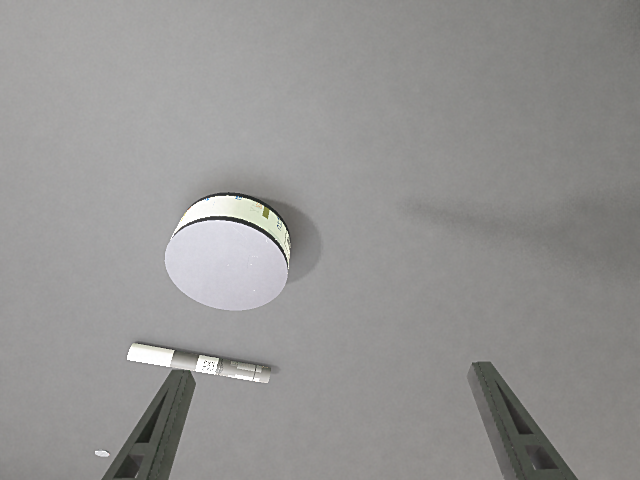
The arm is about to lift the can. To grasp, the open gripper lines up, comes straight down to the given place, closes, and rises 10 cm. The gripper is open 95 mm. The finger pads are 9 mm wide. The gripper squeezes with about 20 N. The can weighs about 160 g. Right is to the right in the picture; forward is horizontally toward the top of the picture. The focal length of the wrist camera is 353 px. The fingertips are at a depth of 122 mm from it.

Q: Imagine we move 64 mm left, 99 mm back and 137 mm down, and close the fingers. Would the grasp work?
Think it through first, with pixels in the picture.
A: Open fingertips: (188, 291) and (303, 287)
Their height above the table: 13 mm
Way in: clear.
The fingers overlap it by 22 mm from their tips.
They meet a corner or a slope.
That's too steep for friction to hold.
Answer: No.

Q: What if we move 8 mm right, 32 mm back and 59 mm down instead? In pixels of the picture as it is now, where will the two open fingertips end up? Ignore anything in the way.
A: (252, 309) and (430, 304)

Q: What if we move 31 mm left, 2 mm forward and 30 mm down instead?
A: (137, 305) and (368, 298)

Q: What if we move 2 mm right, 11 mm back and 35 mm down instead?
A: (225, 317) and (439, 311)

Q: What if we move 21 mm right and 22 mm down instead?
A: (262, 325) and (503, 318)

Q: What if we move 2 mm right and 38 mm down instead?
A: (221, 295) and (441, 288)

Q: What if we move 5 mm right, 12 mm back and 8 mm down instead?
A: (219, 374) and (465, 367)
